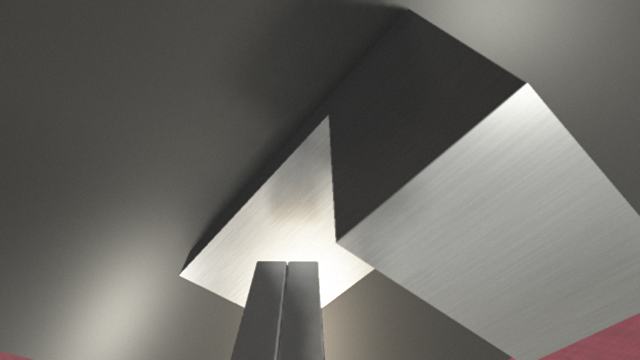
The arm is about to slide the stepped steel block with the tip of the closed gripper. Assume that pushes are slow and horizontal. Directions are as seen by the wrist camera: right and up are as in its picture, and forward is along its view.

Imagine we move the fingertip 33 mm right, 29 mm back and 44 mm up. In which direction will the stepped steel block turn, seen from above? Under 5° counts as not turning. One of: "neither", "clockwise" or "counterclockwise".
clockwise
